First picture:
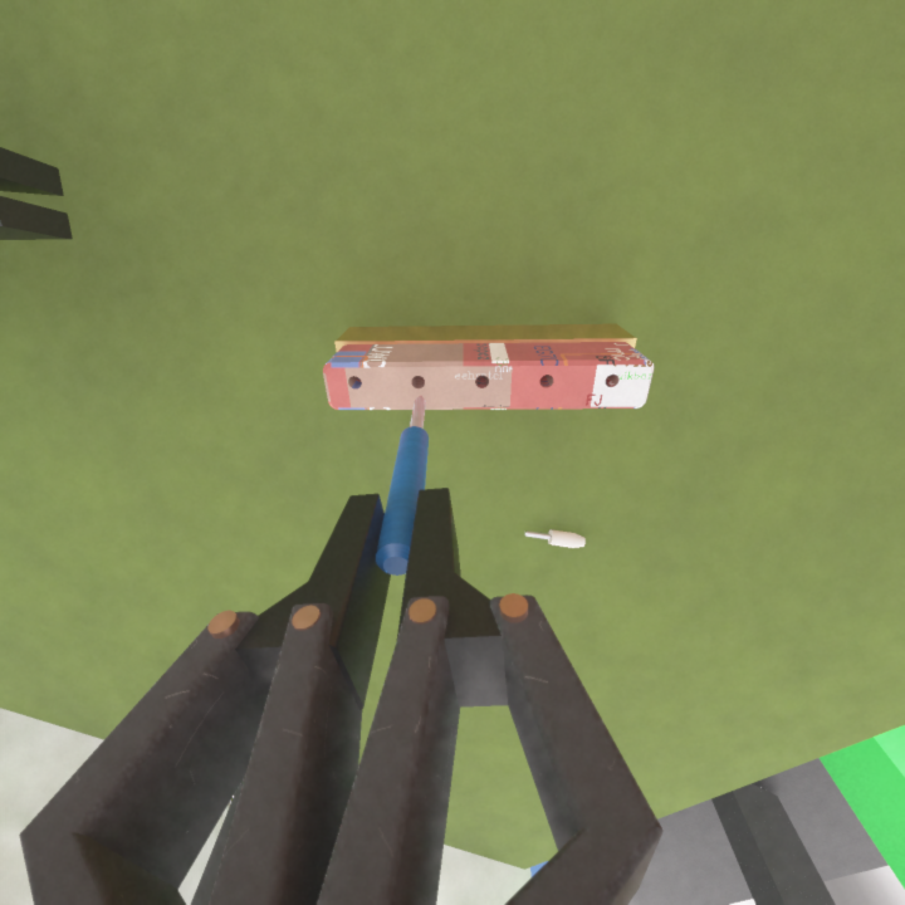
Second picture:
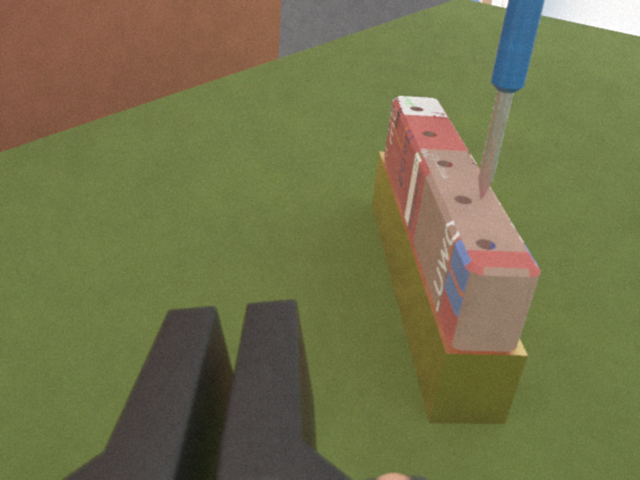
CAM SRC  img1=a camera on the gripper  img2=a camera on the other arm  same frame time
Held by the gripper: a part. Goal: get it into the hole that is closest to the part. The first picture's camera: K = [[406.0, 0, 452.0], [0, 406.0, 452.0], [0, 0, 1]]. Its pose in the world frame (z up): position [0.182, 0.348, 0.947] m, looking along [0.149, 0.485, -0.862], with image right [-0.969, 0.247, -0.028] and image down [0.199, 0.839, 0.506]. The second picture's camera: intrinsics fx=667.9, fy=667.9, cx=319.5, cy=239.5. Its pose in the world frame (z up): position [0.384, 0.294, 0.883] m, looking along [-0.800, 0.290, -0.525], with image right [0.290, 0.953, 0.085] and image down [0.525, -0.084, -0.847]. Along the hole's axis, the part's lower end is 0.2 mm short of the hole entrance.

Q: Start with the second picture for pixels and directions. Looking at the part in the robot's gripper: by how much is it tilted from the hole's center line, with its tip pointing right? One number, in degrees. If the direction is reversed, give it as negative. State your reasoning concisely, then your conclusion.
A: Tip at (481, 199)
50 mm back along its center line: (516, 45)
If it were straight, that would be at (517, 47)
The difference has a component of 1.8 px left
At about 3.53 px/mm, that's 1.8 / 3.53 = 0.5 mm
Its rear end leans asin(0.5 / 50) = 1° that way, so its tip points right
Answer: +1

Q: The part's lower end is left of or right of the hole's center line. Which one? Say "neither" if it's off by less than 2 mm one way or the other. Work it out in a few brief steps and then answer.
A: Tip at (481, 199), hole at (463, 199)
Gap along the axis ≈ 0.2 mm
Pushed straight in, it lands at (481, 199)
Its miss has a component of 17.3 px right
Scale that way ≈ 3.11 px/mm
Offset = 17.3 / 3.11 = 5.6 mm
Answer: right

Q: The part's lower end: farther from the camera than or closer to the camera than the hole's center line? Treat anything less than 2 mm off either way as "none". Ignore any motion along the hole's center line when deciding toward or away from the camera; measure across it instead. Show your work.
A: The second picture: tip at (481, 199), hole at (463, 199)
The first picture: tip at (421, 396), hole at (418, 382)
Let g be the gap along the axis, d the offset away from the second picture's camera, and s the offset to the right in the second picture
s ≈ 5.6 mm
In the second picture it looks 1.4 mm out along the axis: 0.9 g + 0.44 d - 0.01 s = 1.4
In the first picture it looks 2.8 mm across the axis (right is positive): 1.0 d - 0.04 s = 2.8
Solving: g = 0.1 mm, d = 3.0 mm
Answer: farther

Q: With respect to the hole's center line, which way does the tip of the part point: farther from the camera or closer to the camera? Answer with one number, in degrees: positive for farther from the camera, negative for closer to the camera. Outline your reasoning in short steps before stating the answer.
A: Tip at (481, 199)
50 mm back along its center line: (516, 45)
If it were straight, that would be at (517, 47)
The difference has a component of 1.6 px farther from the camera
At about 0.85 px/mm, that's 1.6 / 0.85 = 1.9 mm
Its rear end leans asin(1.9 / 50) = 2° that way, so its tip points closer to the camera
Answer: -2

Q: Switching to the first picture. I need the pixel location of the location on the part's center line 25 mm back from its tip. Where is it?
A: (417, 421)

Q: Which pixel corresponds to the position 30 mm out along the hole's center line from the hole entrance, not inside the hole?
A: (409, 411)

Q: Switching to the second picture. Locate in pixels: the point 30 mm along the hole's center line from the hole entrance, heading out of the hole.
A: (482, 113)

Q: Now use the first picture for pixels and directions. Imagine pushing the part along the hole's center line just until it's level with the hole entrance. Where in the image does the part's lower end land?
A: (421, 395)

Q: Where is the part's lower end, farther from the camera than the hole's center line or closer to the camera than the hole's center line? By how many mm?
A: 5.7 mm farther
